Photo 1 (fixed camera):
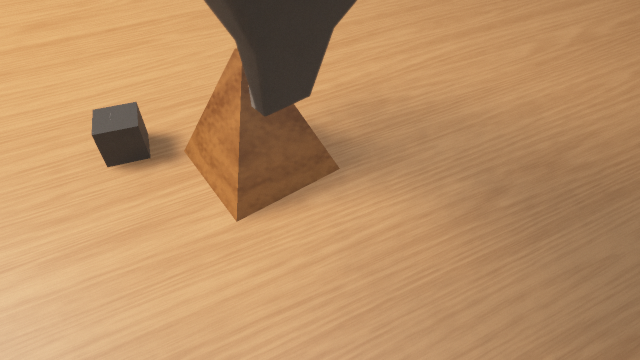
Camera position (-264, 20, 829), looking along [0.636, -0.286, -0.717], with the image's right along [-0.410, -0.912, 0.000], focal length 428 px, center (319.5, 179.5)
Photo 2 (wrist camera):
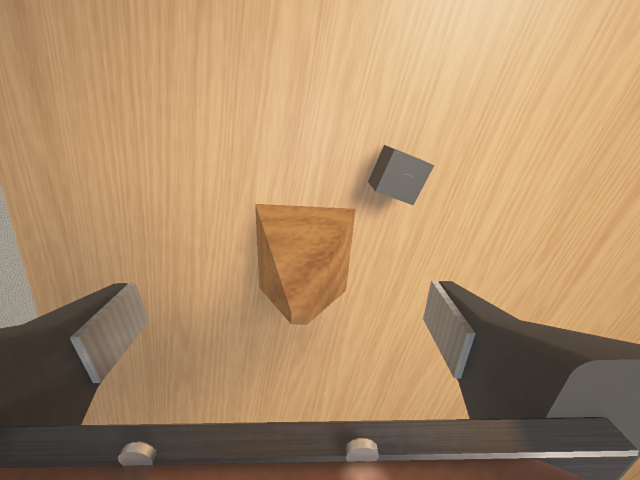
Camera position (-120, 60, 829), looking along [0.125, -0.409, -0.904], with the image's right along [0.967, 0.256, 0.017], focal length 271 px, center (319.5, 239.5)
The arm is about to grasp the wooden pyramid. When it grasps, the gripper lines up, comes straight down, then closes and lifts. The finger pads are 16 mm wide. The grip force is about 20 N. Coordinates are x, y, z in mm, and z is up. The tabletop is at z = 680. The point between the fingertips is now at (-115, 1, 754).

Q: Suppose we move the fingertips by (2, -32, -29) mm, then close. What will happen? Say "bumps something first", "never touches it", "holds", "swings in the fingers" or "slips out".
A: holds

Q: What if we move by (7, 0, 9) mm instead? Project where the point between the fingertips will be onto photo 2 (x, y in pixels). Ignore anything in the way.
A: (304, 324)

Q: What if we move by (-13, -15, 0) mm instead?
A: (241, 327)

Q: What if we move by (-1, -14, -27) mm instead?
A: (283, 286)

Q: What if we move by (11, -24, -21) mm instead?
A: (304, 318)
